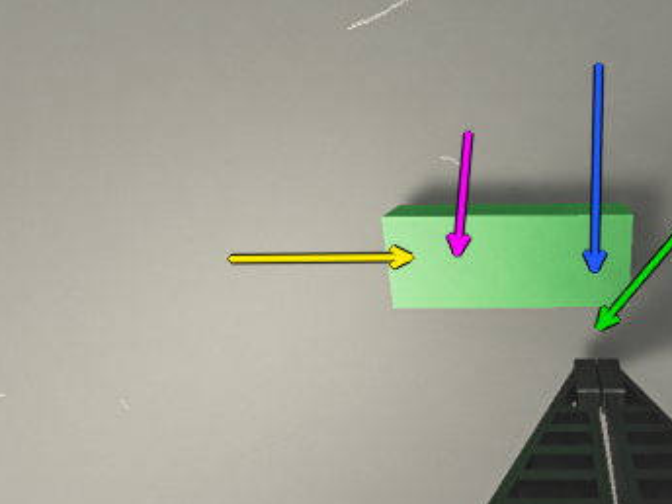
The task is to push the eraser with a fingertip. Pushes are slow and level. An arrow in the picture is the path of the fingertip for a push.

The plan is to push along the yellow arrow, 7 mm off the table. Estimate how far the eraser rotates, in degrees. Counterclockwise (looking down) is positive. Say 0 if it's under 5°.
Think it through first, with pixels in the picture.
The push goes from (232, 259) to (409, 257).
In the picture, it goes mostly right.
The center of mass is at (511, 254).
The push's line passes through the center of mass.
Pushing right, through the center of mass, slides it with almost no turn.
Answer: 0
